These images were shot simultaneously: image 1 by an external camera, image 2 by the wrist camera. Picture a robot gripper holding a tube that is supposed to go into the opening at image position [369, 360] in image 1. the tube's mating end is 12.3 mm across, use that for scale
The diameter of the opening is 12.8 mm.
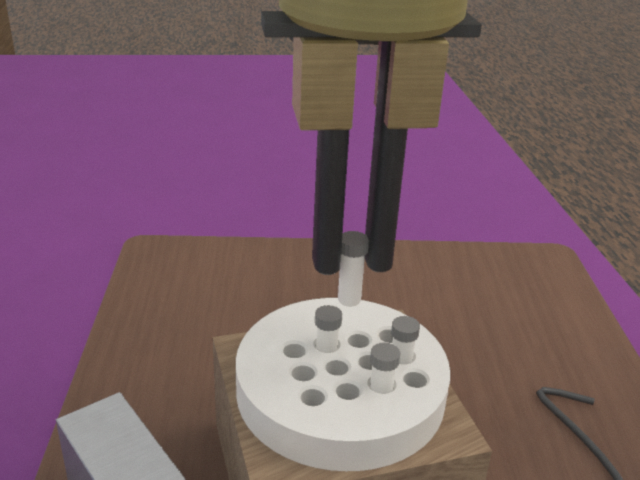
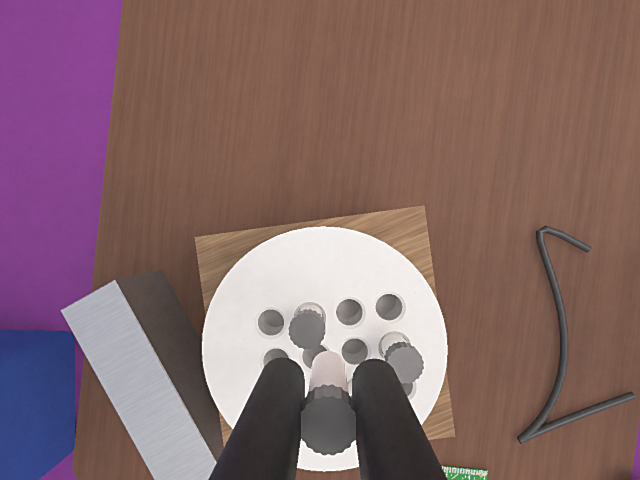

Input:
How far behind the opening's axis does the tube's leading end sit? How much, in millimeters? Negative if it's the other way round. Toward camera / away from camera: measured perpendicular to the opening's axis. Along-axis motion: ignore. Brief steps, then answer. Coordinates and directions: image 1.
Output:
Image 1: tip at x=349, y=300, opening at x=369, y=360
Image 2: tip at x=328, y=366, opening at x=354, y=352
Let g be the gap along the axis, d the offset away from image 1's camera, and s the offset to the right in image 1
s ≈ -14.0 mm
In image 1 it looks 30.1 mm out along the axis: 0.76 g + 0.65 d + 0.01 s = 30.1
In image 2 it looks 2.8 mm out along the axis: 0.34 g - 0.84 d + 0.43 s = 2.8
Solving: g = 36.2 mm, d = 4.2 mm
=> +4.2
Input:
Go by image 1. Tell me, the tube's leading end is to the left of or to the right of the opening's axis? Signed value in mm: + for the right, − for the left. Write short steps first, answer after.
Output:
Tip at x=349, y=300, opening at x=369, y=360
Gap along the axis ≈ 36.2 mm
Pushed straight in, it lands at x=345, y=353
Its miss has a component of 25.3 px to the left
Scale that way ≈ 1.81 px/mm
Offset = 25.3 / 1.81 = 14.0 mm
=> -14.0
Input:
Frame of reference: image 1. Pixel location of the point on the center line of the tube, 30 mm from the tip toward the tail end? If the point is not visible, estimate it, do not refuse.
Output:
x=352, y=253
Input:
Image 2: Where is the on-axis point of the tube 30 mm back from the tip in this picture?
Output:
x=328, y=408
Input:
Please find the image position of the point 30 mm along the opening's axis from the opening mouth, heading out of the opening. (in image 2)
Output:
x=360, y=379
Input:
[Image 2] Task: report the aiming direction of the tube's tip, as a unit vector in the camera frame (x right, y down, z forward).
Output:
[0.03, -0.01, 1.00]
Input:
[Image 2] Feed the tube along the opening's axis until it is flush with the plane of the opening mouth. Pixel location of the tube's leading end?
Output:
x=328, y=336
